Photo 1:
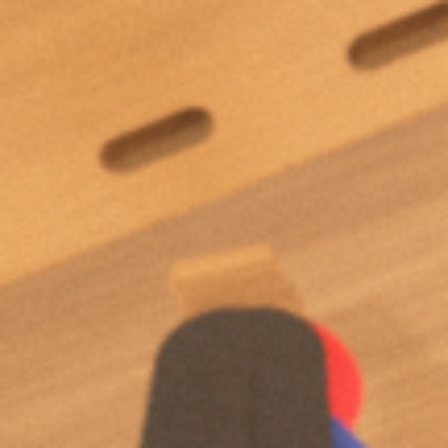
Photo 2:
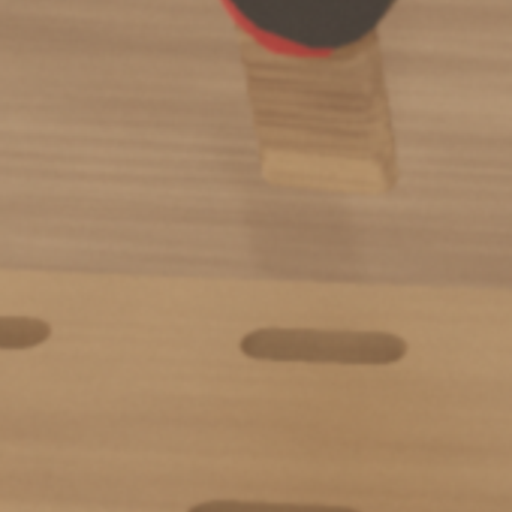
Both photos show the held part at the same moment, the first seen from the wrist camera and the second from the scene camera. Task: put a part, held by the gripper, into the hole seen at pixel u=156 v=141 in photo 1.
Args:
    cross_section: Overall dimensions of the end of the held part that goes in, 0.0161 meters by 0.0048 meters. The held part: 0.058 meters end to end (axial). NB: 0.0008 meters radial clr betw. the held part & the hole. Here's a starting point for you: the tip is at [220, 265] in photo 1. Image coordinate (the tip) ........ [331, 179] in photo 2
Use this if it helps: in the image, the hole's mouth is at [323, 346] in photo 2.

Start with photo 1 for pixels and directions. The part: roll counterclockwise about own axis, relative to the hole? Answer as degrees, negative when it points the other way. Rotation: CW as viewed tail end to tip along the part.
-17
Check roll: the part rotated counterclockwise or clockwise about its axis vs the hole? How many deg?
17 deg clockwise
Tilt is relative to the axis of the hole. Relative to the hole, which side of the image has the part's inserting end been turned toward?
Left
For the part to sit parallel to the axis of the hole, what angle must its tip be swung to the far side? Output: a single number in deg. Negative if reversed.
-1
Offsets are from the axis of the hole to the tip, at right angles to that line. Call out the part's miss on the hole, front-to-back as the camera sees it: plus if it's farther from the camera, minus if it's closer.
+17.1 mm
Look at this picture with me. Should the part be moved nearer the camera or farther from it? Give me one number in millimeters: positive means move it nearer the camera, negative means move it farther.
+17.1 mm
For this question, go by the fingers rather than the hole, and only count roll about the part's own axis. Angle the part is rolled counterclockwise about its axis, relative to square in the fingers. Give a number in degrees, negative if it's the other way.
0
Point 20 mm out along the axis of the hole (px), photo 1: [175, 217]
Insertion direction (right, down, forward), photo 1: [-0.20, -0.58, 0.79]
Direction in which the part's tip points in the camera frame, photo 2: [0.15, 0.83, 0.54]
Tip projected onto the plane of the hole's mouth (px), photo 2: [335, 259]
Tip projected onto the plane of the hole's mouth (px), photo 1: [209, 227]
